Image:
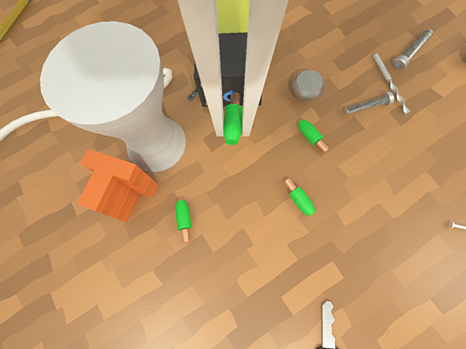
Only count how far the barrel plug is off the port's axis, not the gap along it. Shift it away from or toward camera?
Away
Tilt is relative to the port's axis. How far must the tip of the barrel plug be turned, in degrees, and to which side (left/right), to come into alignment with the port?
4.2 degrees, left
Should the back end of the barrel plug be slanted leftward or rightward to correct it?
It should be slanted rightward.
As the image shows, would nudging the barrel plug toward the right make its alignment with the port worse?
Yes
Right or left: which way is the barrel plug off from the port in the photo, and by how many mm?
Right, 2 mm
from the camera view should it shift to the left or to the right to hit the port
to the left
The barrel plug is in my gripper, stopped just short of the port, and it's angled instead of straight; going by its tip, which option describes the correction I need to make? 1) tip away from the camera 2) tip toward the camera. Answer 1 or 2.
2
